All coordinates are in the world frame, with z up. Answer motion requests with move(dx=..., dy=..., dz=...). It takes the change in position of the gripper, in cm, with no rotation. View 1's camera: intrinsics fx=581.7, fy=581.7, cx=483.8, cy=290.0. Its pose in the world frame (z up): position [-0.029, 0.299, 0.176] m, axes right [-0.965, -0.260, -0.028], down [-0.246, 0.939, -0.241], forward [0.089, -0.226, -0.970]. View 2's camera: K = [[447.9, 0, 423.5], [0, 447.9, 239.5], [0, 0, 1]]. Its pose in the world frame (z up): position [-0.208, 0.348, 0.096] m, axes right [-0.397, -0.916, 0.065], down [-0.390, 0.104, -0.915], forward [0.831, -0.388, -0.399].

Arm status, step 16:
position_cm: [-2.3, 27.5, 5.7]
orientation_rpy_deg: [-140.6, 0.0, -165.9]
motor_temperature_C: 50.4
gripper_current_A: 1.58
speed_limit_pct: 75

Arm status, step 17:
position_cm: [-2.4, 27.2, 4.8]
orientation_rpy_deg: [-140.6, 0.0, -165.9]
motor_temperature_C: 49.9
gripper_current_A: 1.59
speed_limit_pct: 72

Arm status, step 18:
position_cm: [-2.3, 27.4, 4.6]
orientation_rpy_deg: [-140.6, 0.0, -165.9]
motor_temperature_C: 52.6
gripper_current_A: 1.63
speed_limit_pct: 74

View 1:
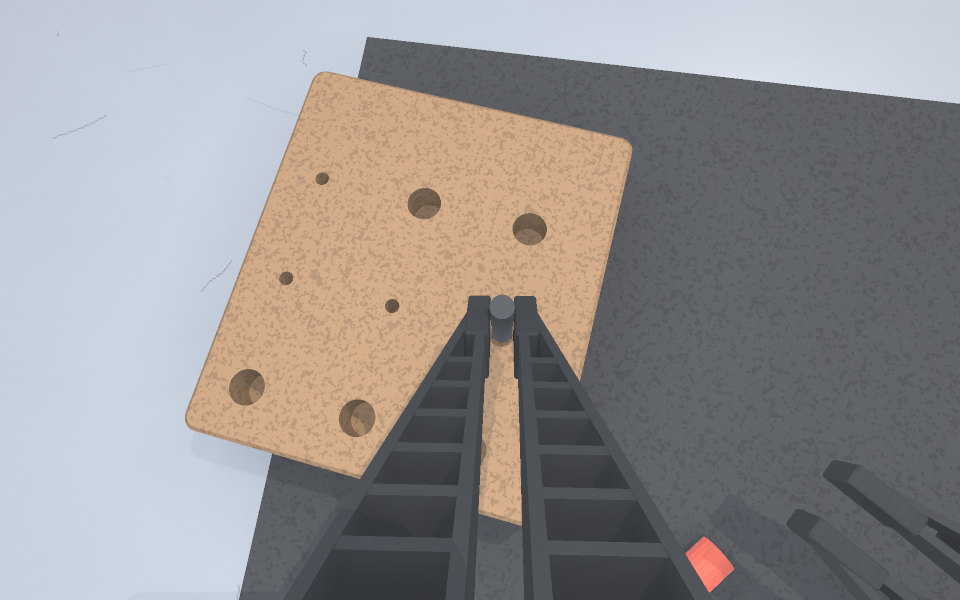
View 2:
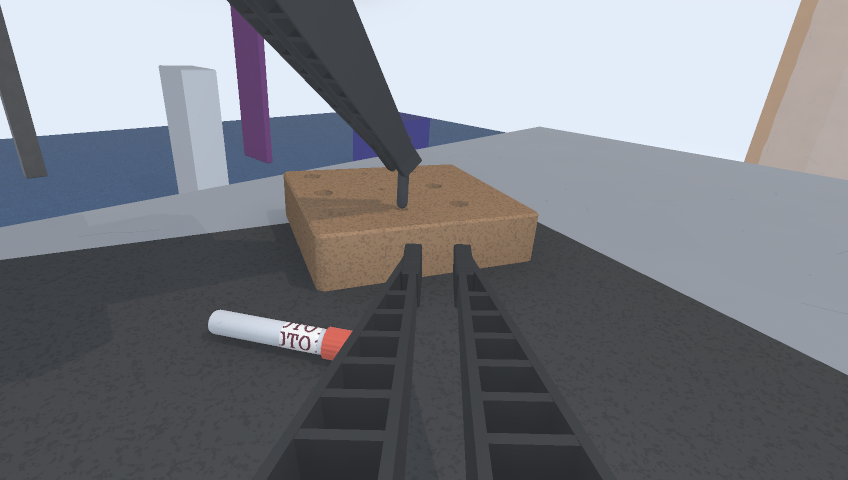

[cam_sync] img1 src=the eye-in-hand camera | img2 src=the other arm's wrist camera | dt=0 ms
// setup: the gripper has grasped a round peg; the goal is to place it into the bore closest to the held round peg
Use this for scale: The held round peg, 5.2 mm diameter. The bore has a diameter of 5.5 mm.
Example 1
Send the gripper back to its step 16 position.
move(dx=0.0, dy=0.1, dz=1.1)

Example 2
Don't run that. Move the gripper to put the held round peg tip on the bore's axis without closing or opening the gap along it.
move(dx=0.0, dy=0.0, dz=0.0)
